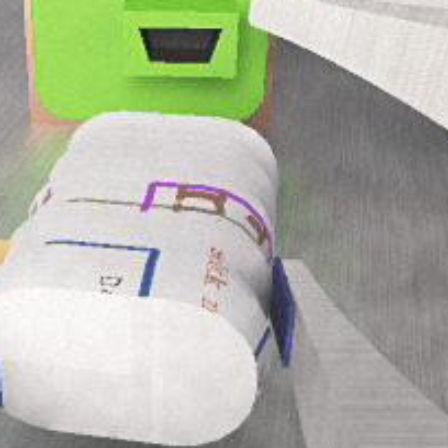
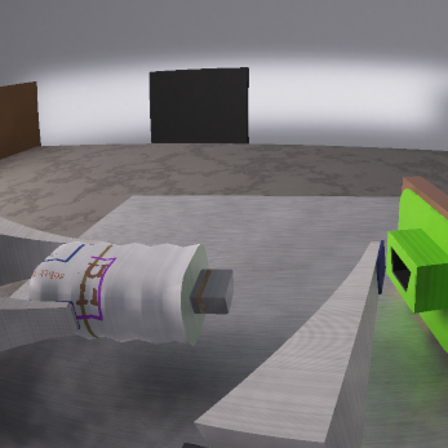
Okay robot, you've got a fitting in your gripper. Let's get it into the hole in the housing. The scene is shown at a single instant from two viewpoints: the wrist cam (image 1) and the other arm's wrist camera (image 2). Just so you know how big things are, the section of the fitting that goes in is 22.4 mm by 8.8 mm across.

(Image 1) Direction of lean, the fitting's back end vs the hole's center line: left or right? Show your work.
Leading end at (176, 151)
50 mm back along its center line: (143, 261)
If it were straight, that would be at (173, 269)
The difference has a component of 30.6 px left
At about 5.46 px/mm, that's 30.6 / 5.46 = 5.6 mm
Its back end leans asin(5.6 / 50) = 6° that way, so its leading end points right
Answer: left

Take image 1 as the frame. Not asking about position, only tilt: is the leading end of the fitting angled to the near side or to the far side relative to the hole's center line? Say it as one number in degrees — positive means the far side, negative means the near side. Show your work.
If it were straight, the fitting would be seen about 26° from end-on
It's seen about 25° from end-on
Its back end leans 26 - 25 = 1° to the near side, so its leading end points to the far side
Answer: 1

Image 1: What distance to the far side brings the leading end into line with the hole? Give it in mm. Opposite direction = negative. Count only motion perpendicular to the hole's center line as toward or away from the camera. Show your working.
Image 1: leading end at (176, 151), hole at (179, 45)
Image 2: leading end at (230, 292), hole at (399, 270)
Let g be the gap along the axis, d the offset away from image 1's camera, and s the offset to the right in image 1
s ≈ 0.0 mm
In image 1 it looks 24.6 mm out along the axis: 0.31 g + 0.95 d = 24.6
In image 2 it looks 66.2 mm out along the axis: 0.95 g + 0.15 d - 0.27 s = 66.2
Solving: g = 69.2 mm, d = 3.3 mm
Answer: -3.3
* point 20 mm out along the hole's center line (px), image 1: (179, 68)
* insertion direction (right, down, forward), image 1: [0.06, -0.47, 0.88]
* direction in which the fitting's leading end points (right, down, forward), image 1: [0.18, -0.44, 0.88]
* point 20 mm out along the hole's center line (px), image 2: (352, 275)
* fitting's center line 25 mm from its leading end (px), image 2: (170, 291)
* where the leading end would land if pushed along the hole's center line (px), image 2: (399, 276)
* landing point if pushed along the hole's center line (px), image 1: (179, 55)
